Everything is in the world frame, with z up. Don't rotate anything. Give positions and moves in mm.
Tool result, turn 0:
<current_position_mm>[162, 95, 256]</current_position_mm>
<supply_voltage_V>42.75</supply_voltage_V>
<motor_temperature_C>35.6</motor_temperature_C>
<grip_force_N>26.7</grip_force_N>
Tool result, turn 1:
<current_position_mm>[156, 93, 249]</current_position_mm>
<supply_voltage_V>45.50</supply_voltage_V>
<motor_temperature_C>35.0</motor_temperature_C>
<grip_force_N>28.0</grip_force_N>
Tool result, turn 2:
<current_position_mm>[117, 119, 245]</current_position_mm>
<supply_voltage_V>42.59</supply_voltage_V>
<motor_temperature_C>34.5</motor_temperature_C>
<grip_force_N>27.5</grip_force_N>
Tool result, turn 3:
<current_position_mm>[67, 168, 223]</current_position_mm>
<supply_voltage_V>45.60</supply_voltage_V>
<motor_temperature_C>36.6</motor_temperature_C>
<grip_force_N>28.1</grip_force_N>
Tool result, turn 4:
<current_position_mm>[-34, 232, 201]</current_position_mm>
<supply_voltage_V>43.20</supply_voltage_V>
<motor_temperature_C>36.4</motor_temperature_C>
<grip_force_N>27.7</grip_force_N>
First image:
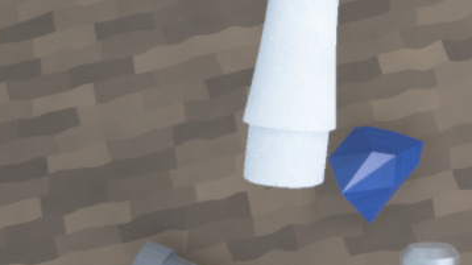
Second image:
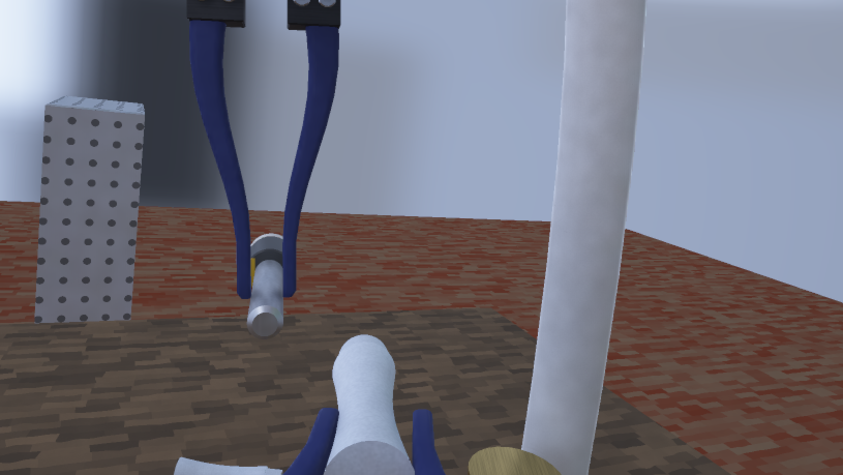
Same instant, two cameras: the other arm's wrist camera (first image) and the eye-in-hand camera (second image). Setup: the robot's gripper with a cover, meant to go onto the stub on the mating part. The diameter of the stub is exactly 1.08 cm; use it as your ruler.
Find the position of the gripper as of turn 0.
[162, 95, 256]
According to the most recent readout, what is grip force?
27.7 N
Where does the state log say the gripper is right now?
[-34, 232, 201]
